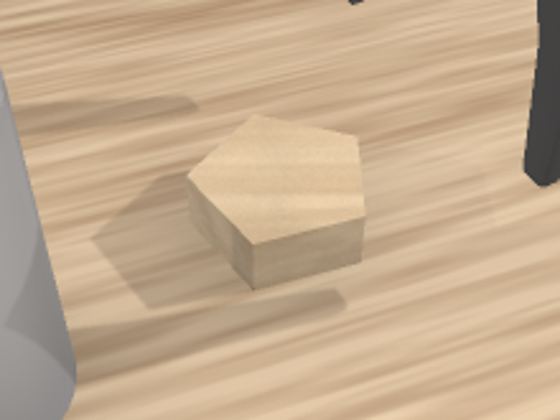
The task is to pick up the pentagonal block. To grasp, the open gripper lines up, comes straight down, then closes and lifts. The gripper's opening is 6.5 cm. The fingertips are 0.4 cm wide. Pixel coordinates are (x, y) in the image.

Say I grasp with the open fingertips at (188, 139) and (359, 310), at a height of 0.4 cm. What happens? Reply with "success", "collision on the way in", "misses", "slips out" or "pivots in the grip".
success
